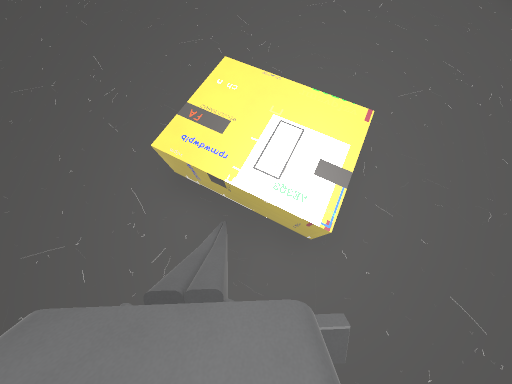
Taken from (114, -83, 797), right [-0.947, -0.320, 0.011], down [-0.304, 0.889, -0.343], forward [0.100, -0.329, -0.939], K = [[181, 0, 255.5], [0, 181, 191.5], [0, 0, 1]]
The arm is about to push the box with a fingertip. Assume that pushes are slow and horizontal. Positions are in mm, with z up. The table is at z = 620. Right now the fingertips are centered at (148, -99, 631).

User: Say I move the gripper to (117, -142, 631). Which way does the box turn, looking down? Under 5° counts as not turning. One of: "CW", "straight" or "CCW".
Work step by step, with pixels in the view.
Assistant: The push goes from (224, 227) to (271, 195).
In the view, it goes mostly right.
The center of mass is at (266, 143). Projected to the push's height, it's at (265, 151).
The push's line passes below the center of mass.
Pushing right, below the center of mass, turns it counterclockwise.
Answer: CCW
